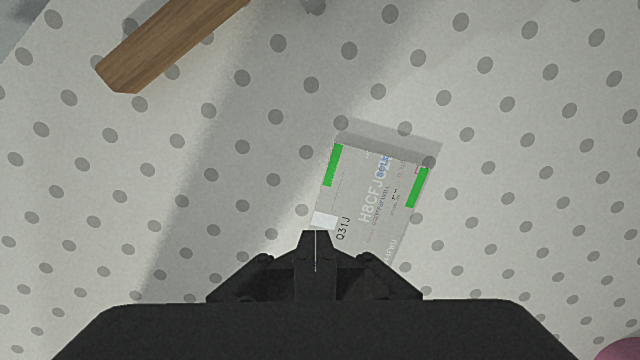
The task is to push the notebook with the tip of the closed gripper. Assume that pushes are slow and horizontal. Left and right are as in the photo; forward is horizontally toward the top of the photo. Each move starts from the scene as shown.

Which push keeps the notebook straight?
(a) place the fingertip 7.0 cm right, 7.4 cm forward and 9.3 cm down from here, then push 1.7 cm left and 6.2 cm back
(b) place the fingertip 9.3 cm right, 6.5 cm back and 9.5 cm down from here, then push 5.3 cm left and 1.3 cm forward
(a)

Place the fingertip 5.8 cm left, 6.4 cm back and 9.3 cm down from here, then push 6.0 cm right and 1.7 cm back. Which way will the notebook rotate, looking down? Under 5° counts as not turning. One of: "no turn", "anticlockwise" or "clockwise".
anticlockwise

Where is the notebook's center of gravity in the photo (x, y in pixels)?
(357, 221)
